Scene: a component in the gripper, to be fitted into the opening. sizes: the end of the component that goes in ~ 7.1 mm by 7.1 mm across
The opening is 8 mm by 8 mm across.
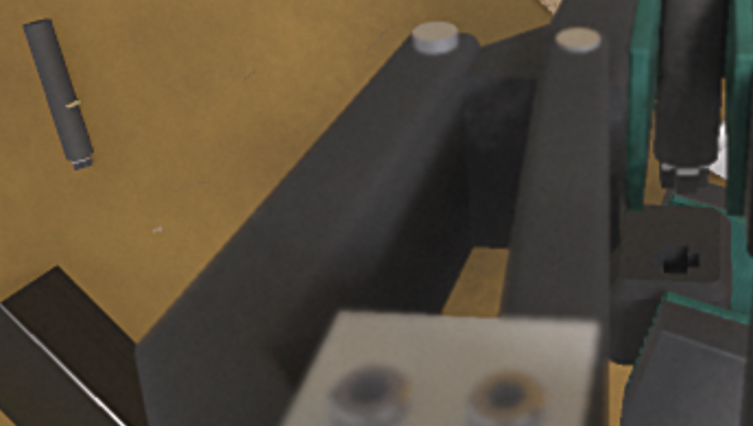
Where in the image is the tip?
(683, 183)

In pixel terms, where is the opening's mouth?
(675, 259)

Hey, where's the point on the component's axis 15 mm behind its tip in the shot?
(689, 90)

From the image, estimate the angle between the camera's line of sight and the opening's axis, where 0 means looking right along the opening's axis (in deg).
54

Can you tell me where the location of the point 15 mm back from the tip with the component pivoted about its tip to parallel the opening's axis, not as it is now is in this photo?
(687, 94)

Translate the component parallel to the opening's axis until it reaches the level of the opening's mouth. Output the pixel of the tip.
(676, 312)

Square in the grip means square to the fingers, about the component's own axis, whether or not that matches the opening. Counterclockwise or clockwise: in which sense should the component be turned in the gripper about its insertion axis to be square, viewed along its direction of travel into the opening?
Clockwise

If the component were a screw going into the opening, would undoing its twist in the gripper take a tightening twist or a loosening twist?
It would take a tightening twist of 10 degrees.

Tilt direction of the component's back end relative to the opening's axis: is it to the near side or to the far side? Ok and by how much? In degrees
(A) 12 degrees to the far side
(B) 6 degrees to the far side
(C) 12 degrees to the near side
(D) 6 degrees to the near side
B

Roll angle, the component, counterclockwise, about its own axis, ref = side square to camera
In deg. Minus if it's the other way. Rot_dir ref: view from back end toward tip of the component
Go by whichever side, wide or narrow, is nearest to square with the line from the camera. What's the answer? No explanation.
11

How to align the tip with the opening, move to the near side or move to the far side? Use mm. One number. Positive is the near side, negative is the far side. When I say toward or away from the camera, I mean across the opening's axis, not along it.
-14

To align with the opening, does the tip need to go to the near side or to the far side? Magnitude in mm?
14 mm to the far side
